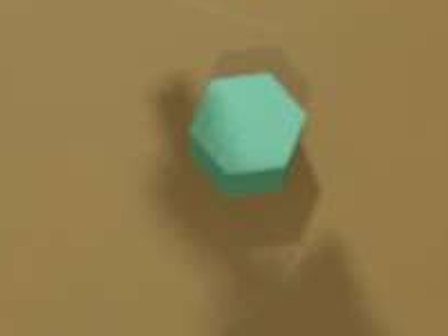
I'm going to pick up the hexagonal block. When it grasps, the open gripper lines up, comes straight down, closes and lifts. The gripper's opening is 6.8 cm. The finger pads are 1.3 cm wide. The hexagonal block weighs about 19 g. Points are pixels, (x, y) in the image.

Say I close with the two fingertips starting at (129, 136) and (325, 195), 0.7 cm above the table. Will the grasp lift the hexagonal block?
Yes
